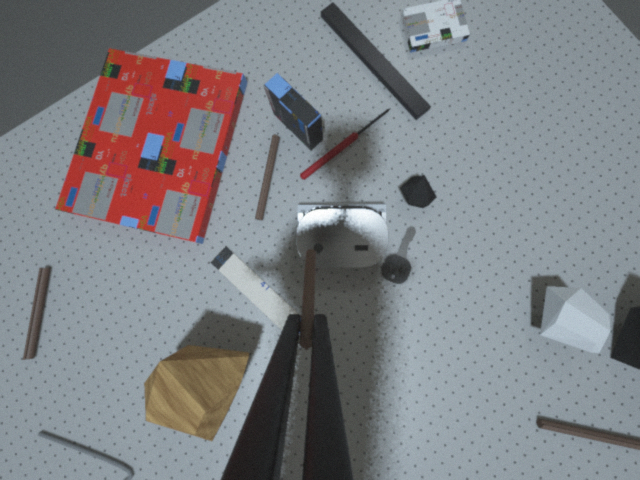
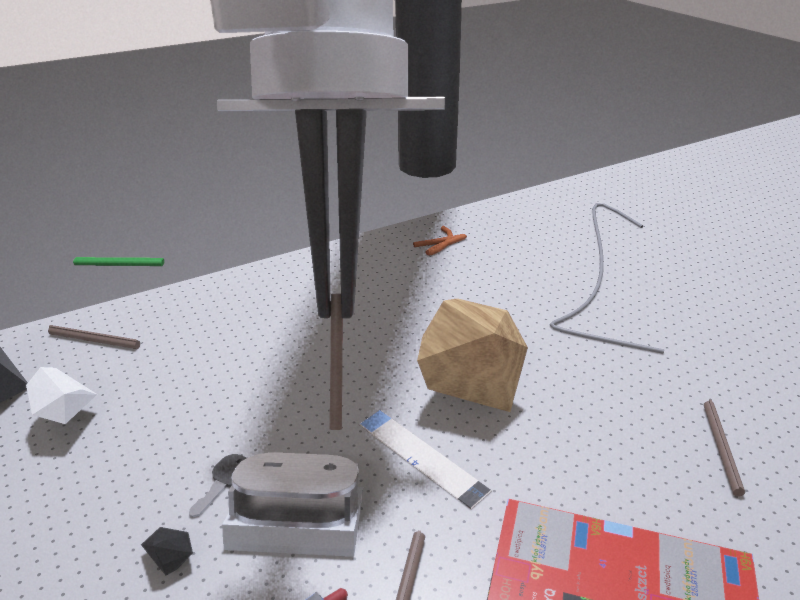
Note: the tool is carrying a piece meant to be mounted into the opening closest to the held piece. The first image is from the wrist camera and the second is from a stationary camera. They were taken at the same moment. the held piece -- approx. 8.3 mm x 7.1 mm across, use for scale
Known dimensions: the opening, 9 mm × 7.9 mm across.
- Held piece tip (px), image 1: (310, 253)
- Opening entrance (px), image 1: (318, 248)
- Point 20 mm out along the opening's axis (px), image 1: (316, 255)
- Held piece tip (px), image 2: (335, 429)
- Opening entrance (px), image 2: (330, 467)
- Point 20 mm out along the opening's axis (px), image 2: (329, 435)
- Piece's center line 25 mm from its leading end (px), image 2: (336, 385)
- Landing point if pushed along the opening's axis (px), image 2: (335, 470)
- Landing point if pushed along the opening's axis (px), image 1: (313, 244)
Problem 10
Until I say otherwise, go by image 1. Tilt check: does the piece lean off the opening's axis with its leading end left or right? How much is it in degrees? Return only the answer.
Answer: 6 deg left
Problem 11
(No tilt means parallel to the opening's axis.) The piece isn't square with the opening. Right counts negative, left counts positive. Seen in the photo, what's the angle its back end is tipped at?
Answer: -6°
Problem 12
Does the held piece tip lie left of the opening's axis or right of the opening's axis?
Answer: Left
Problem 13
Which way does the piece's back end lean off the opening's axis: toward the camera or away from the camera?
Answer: Away
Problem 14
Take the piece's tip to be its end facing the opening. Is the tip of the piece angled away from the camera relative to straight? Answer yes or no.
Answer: no
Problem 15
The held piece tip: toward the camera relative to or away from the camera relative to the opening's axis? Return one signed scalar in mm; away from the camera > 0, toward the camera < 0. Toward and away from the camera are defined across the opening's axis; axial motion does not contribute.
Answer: -2
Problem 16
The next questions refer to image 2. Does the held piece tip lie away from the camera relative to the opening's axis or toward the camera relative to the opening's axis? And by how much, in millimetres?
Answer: 4 mm toward
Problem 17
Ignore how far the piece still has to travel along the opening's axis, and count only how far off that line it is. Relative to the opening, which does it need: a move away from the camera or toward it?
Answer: away
